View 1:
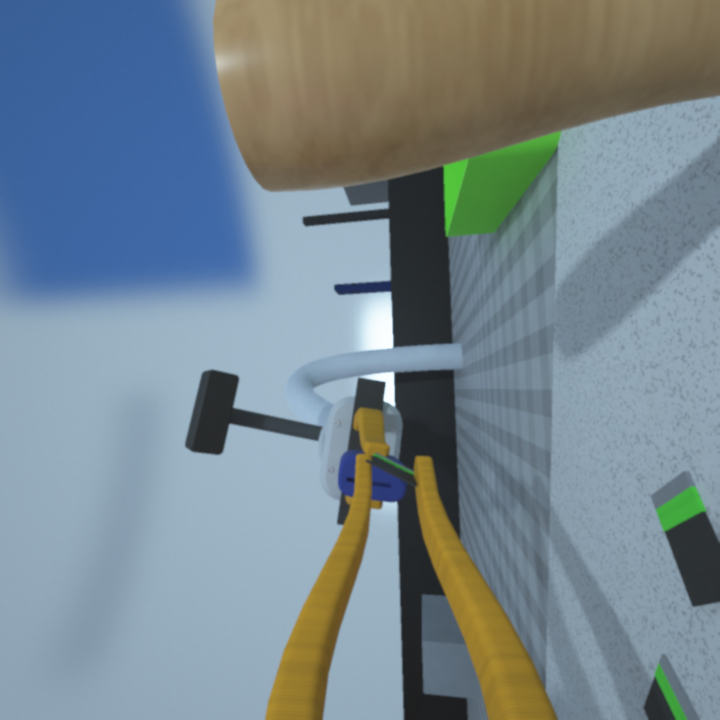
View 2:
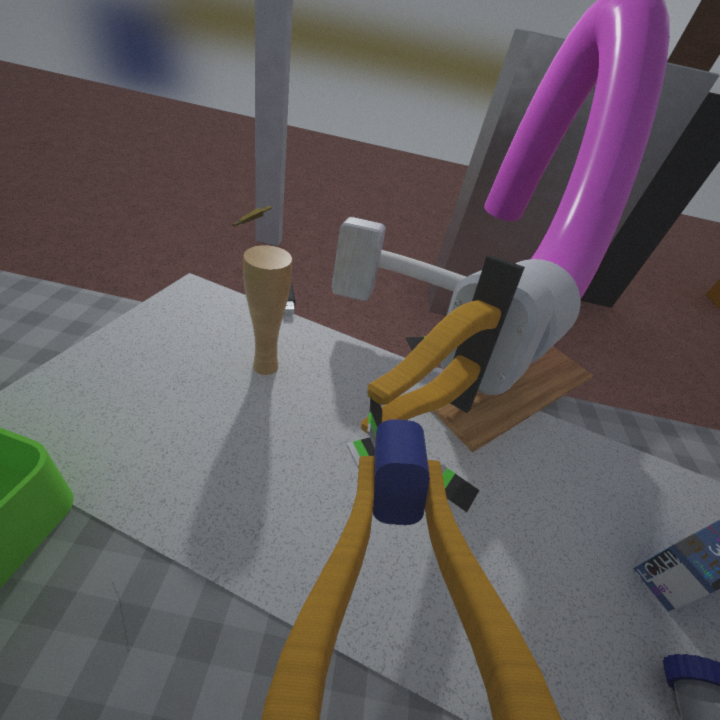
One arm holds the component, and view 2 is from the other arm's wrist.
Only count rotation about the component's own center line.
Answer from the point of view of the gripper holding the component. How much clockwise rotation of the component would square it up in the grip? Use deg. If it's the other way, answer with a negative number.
-22.9
